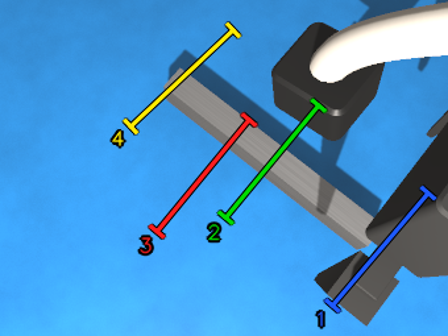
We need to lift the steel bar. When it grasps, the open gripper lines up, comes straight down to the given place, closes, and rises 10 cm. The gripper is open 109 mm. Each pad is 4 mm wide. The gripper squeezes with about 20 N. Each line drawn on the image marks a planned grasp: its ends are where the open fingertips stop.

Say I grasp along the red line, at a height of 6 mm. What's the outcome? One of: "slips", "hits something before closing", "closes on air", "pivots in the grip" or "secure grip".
pivots in the grip
